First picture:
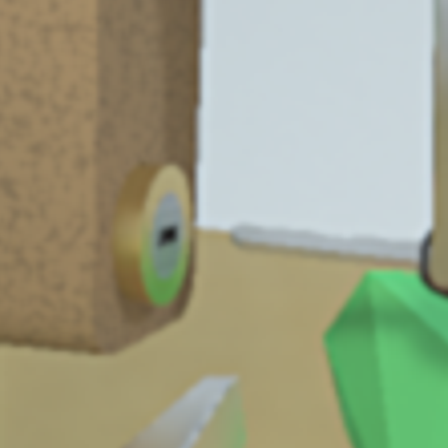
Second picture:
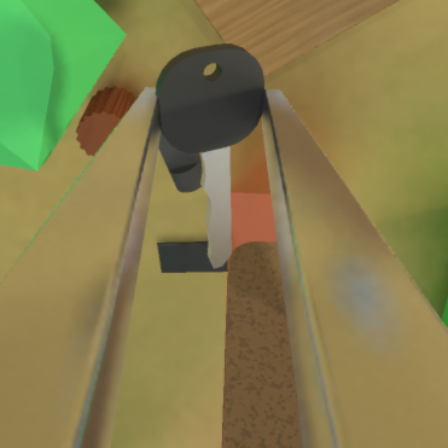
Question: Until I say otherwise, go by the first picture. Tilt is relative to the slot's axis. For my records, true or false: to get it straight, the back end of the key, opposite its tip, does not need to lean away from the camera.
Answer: True

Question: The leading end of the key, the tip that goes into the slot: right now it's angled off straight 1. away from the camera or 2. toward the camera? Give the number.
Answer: 2

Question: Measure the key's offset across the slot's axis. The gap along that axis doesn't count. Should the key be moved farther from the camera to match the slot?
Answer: No

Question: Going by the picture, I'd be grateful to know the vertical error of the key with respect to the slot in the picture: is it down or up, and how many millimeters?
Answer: Up, 1.5 mm
